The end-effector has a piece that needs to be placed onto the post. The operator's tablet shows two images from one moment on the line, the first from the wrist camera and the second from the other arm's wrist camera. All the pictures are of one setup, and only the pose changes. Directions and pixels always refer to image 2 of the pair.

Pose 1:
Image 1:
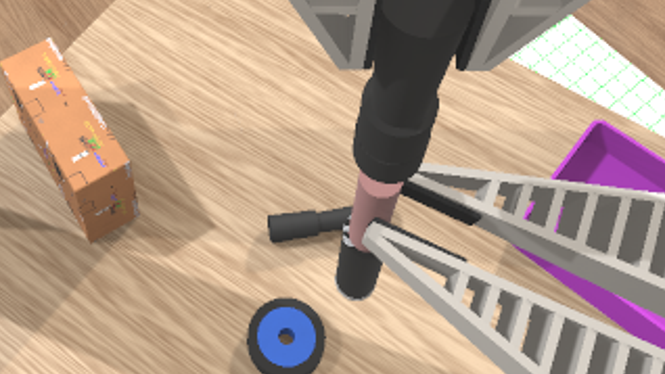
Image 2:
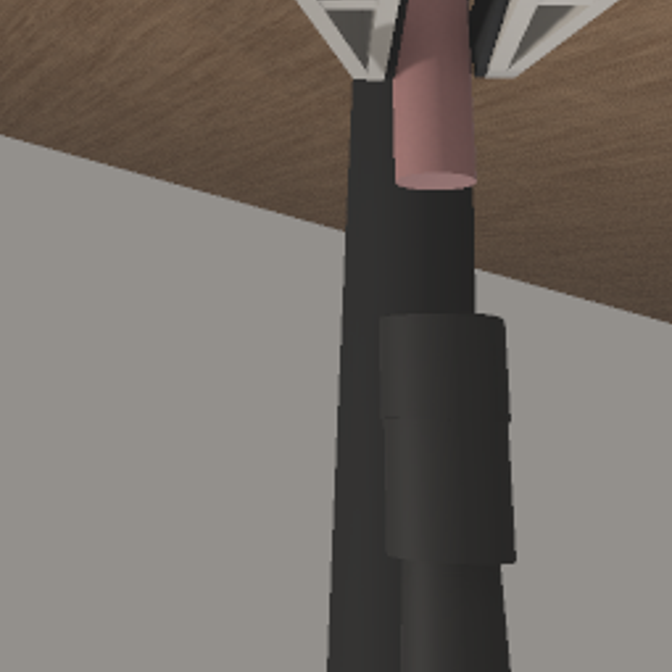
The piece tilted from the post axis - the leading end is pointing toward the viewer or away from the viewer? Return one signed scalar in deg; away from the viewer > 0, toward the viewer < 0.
0

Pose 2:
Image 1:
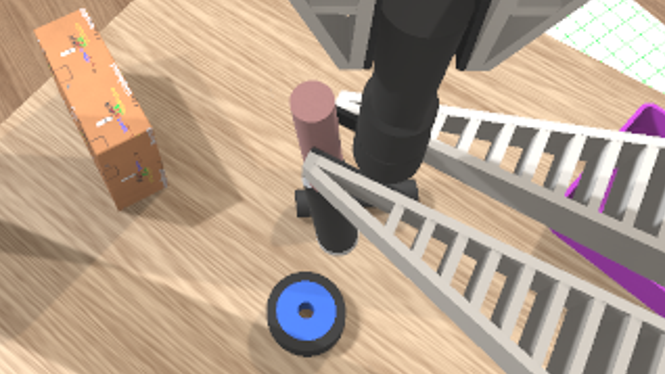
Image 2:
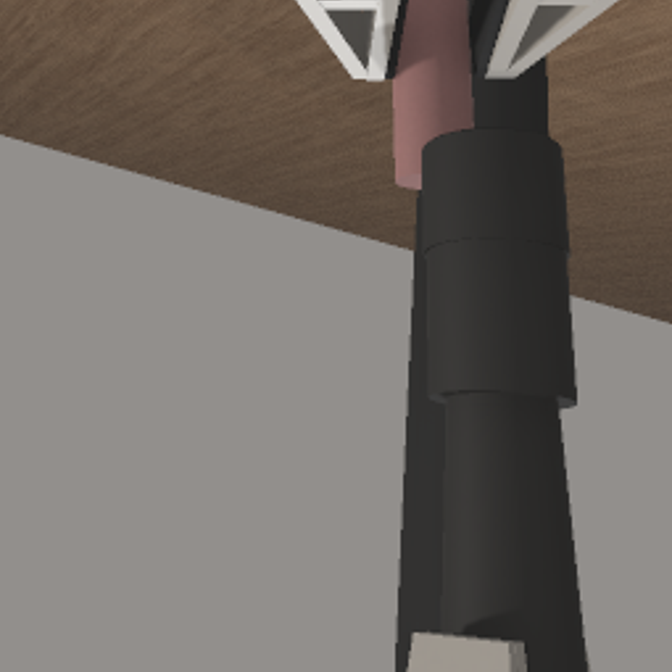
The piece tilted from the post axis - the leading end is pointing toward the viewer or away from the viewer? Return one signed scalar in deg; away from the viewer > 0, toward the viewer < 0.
+5

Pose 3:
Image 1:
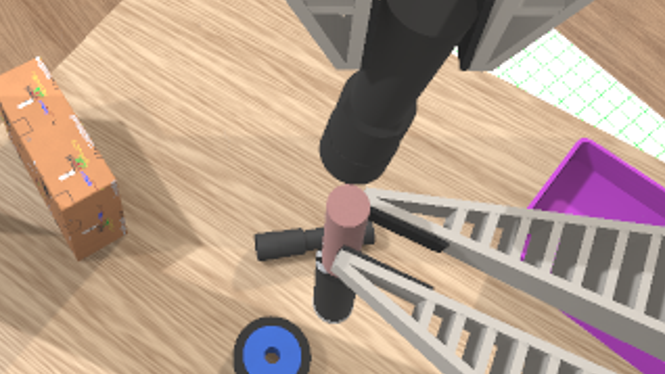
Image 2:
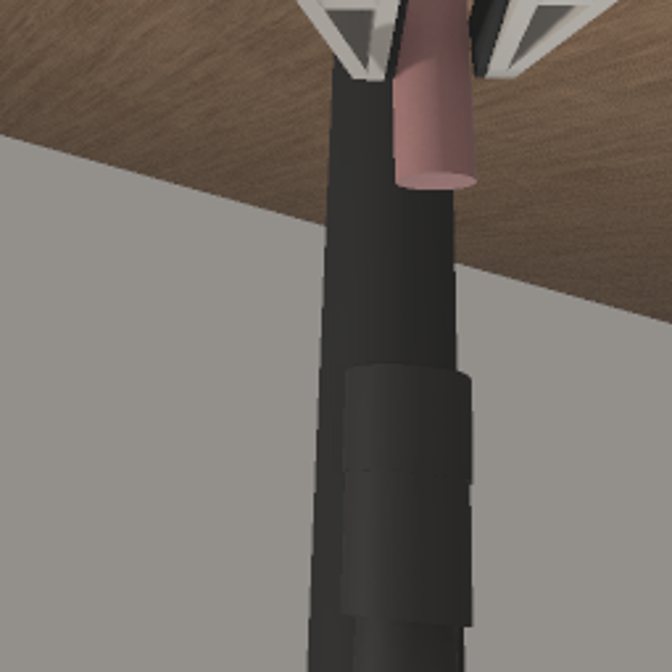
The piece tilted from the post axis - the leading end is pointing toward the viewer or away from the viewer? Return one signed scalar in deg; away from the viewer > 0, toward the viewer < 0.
+7

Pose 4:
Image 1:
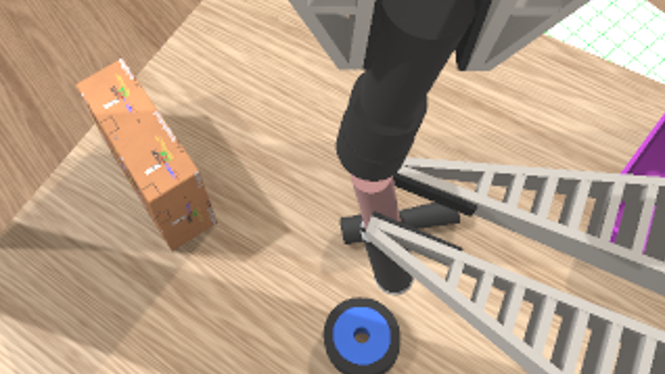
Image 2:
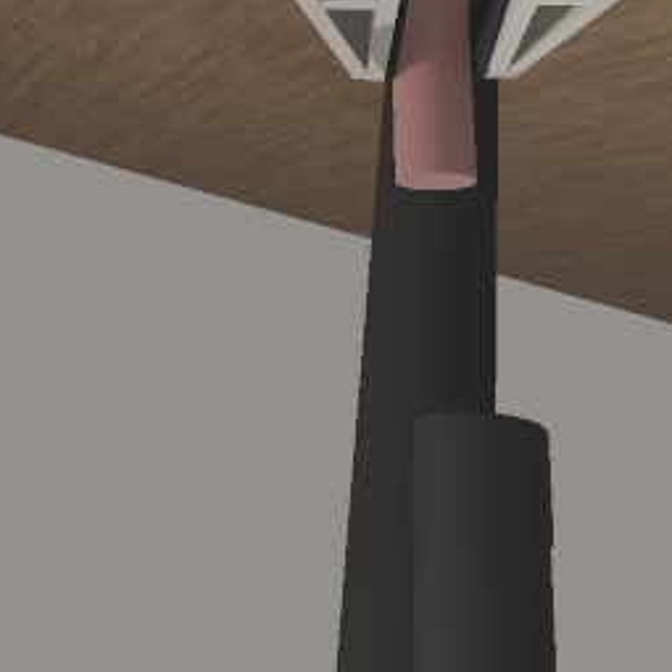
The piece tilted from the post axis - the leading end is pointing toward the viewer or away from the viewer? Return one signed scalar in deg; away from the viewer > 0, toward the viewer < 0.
+12
